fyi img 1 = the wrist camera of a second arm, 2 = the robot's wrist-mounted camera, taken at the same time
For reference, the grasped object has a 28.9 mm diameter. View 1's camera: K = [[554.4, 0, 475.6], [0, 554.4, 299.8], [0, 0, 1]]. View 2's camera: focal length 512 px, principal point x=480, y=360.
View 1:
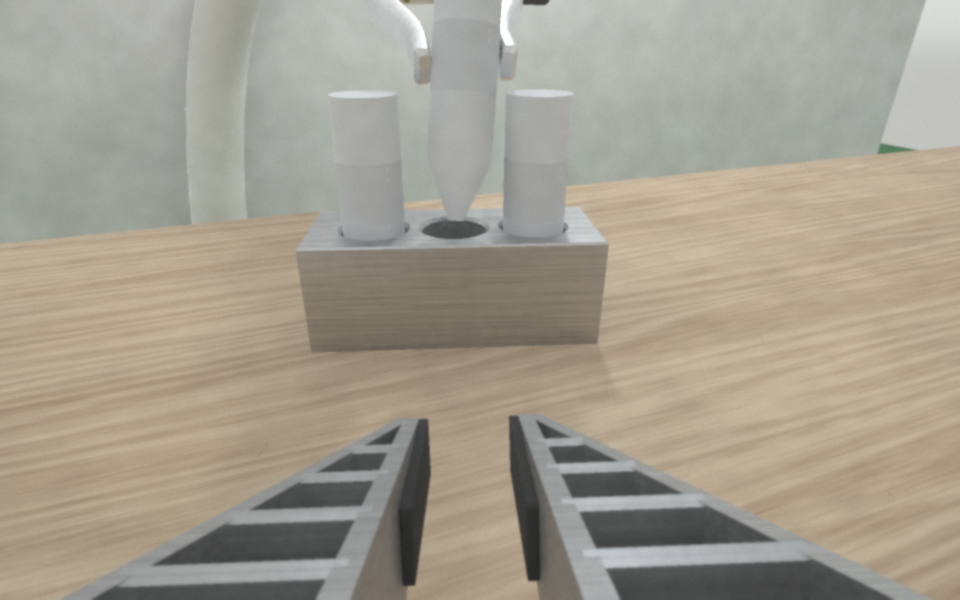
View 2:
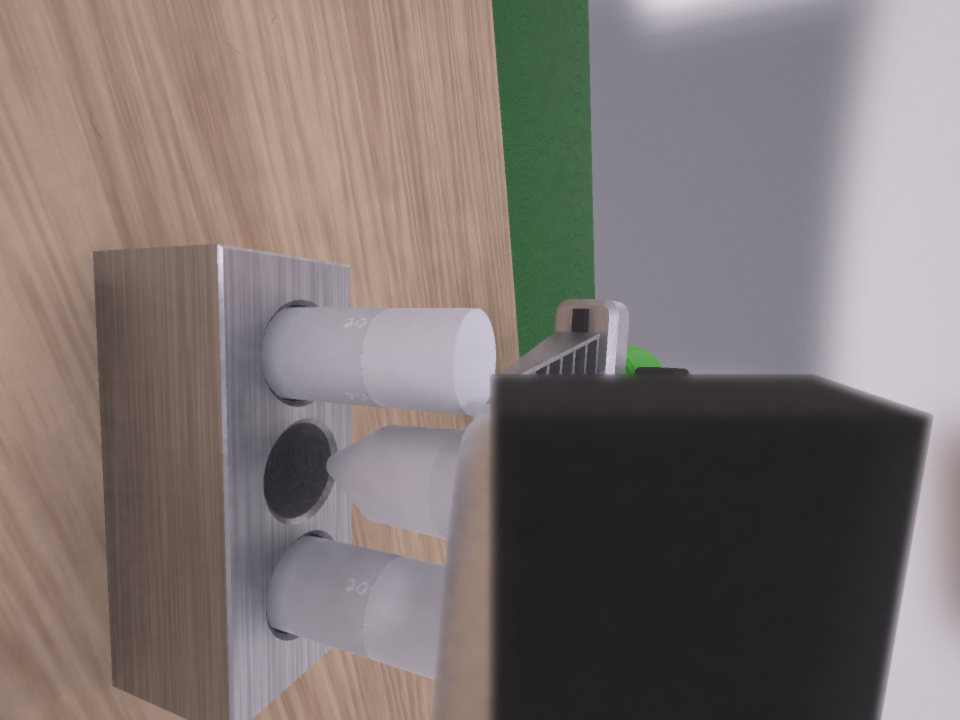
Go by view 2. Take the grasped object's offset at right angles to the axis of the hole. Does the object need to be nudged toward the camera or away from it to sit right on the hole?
Toward it
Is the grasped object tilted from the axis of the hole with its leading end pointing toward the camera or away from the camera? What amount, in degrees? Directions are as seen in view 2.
14 degrees away
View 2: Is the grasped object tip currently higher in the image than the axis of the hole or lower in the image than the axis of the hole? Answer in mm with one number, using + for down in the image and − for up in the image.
-3
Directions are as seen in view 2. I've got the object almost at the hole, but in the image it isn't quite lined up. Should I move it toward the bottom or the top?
bottom
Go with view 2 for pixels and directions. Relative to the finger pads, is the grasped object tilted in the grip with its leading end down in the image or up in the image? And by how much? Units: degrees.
8 degrees down
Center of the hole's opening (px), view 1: x=454, y=226
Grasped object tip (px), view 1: x=455, y=220
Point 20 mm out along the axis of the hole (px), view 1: x=453, y=185
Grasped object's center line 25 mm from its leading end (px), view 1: x=459, y=163
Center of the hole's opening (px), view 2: x=304, y=470
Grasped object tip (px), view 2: x=335, y=464
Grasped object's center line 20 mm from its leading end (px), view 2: x=376, y=471
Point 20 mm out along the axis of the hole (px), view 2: x=355, y=478
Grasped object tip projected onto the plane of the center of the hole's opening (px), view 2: x=320, y=462
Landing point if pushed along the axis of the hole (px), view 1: x=456, y=232
